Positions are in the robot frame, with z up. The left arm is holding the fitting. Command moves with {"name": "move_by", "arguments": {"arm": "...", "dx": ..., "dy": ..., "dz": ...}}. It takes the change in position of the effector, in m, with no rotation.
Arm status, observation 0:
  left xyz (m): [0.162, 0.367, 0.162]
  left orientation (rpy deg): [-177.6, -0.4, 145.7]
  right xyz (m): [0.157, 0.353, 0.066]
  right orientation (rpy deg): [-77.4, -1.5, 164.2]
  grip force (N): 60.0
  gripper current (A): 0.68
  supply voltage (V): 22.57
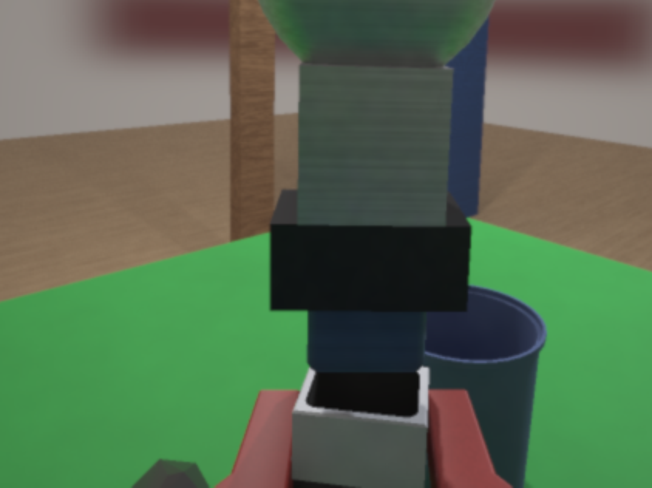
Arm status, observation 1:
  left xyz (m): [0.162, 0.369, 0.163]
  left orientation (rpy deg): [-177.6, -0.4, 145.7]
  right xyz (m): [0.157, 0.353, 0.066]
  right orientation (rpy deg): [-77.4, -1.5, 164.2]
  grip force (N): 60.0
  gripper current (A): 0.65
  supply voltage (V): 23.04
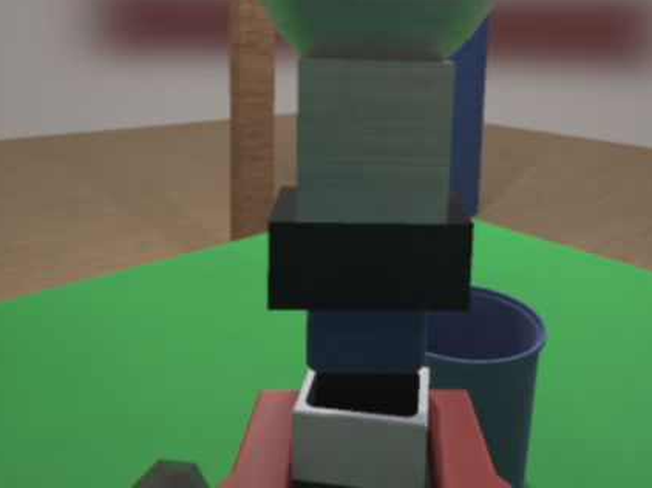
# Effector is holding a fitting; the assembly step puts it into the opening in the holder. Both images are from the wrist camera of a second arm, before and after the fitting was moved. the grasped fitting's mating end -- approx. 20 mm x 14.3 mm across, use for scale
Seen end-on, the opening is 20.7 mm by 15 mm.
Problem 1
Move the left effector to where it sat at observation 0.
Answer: {"name": "move_by", "arguments": {"arm": "left", "dx": 0.000, "dy": -0.002, "dz": -0.001}}

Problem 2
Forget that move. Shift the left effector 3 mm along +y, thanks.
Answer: {"name": "move_by", "arguments": {"arm": "left", "dx": 0.000, "dy": 0.003, "dz": 0.000}}

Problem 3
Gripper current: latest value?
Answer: 0.65 A
